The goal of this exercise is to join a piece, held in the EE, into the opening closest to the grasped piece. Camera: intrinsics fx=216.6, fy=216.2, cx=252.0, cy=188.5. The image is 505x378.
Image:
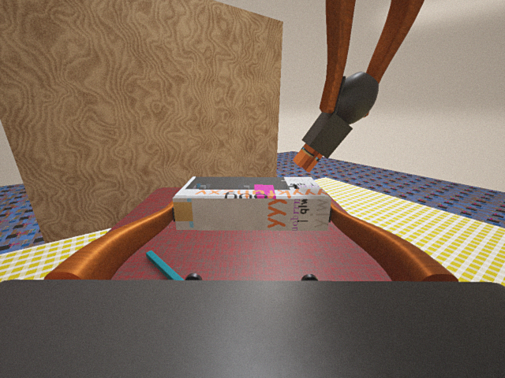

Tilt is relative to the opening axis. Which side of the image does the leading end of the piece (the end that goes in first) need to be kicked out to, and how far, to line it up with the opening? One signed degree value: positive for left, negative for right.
-33°

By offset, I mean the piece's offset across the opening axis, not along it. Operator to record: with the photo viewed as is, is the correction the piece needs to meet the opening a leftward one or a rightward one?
Leftward

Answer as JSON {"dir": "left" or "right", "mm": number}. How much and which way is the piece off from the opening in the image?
{"dir": "right", "mm": 5.9}
